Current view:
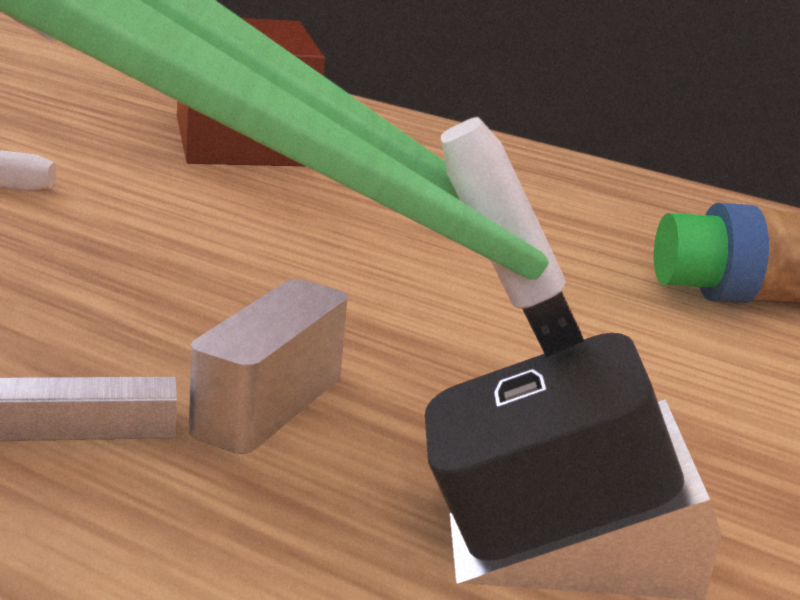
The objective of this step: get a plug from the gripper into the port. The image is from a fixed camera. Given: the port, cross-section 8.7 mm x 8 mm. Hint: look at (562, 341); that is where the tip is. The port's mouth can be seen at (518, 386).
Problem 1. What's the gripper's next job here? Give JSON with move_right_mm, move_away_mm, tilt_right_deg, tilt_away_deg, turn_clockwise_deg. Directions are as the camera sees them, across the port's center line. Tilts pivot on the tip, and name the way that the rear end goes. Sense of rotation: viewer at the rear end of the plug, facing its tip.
{"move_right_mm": -11.0, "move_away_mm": -5.9, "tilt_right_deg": 4, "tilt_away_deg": 0, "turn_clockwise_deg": 0}

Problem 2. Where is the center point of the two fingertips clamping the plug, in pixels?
(537, 254)

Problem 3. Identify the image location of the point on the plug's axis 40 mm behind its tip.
(477, 165)

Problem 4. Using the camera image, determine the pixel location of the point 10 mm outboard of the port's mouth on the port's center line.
(501, 343)

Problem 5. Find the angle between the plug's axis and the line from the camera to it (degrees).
62°

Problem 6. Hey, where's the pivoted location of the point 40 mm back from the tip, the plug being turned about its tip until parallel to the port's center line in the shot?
(493, 158)

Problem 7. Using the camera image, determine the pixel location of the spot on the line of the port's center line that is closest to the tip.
(514, 375)

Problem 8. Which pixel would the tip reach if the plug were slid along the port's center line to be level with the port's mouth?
(567, 352)
